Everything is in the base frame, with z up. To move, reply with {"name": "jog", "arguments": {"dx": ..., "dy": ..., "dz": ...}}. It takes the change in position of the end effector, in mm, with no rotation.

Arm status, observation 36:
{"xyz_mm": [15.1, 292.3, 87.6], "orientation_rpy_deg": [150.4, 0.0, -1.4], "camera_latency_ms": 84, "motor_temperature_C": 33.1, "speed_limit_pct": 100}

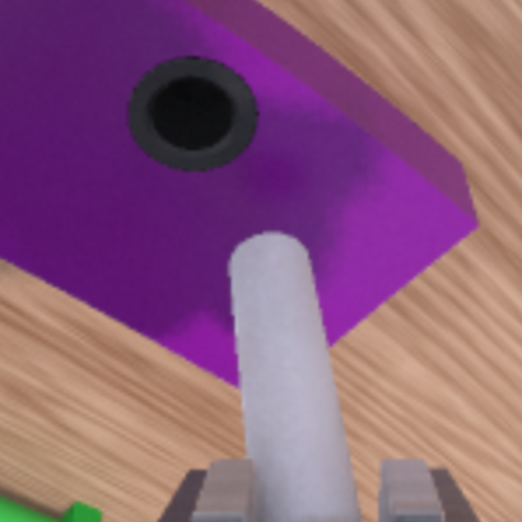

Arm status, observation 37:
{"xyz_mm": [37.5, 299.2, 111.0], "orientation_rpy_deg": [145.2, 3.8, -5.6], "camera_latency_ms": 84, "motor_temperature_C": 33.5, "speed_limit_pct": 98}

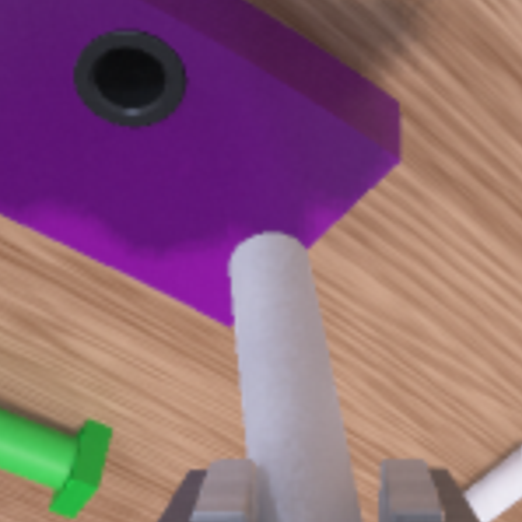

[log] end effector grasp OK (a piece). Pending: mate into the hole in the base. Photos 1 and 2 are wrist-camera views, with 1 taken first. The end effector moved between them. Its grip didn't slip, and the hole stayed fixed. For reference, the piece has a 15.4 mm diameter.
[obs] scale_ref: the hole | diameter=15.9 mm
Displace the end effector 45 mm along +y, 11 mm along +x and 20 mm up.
{"name": "jog", "arguments": {"dx": 11.0, "dy": 45.0, "dz": 20.0}}
